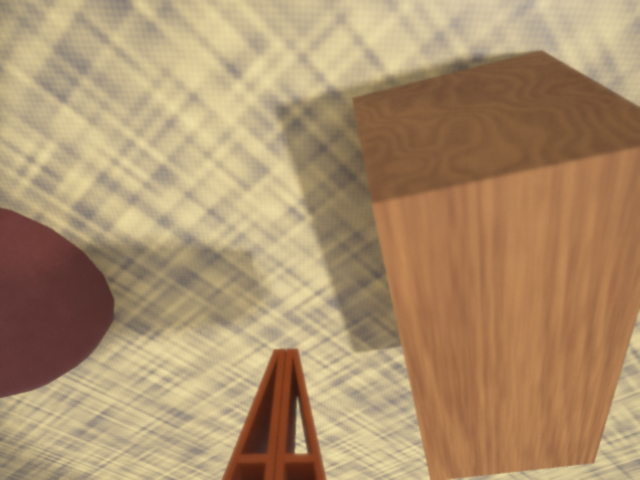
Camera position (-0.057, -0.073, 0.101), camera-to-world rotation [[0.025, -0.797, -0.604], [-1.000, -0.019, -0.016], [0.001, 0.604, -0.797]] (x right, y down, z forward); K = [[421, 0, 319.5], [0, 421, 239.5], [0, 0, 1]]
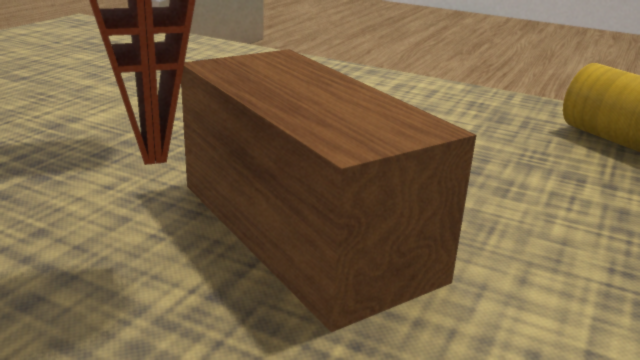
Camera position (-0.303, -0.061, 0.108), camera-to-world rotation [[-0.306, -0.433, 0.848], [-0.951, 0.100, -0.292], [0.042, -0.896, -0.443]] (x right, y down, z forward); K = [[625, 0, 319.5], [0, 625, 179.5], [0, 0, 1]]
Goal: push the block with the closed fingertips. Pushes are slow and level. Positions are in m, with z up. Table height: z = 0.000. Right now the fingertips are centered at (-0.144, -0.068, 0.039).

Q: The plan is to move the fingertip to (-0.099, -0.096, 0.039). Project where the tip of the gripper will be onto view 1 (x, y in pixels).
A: (438, 220)

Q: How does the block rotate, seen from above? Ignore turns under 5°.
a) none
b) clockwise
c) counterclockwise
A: b
